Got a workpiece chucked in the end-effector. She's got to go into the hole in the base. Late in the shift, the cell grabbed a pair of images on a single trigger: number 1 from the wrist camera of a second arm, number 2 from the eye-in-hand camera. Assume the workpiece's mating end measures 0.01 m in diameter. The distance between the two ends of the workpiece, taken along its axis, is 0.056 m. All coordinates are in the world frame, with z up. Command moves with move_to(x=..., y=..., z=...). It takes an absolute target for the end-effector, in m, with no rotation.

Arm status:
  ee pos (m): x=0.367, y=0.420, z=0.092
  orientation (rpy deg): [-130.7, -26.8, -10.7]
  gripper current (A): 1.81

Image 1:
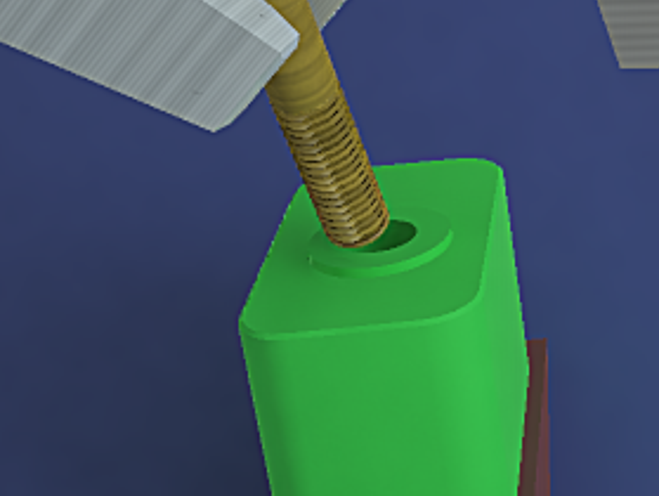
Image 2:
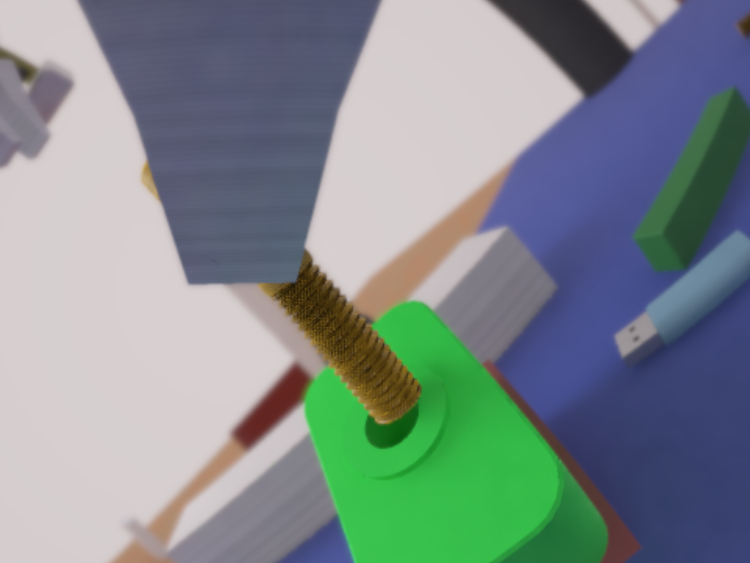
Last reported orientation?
[-130.7, -26.8, -10.7]
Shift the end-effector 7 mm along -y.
move_to(x=0.367, y=0.413, z=0.092)
